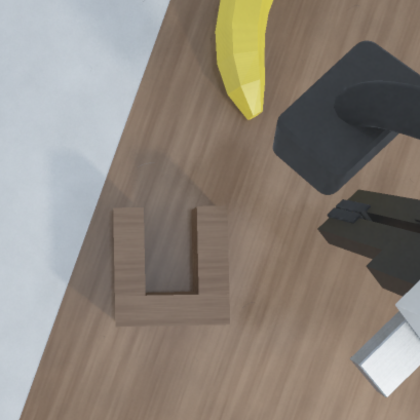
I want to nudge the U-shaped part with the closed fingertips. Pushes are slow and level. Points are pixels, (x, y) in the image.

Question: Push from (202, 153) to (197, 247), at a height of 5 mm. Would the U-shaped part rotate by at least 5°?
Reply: Yes
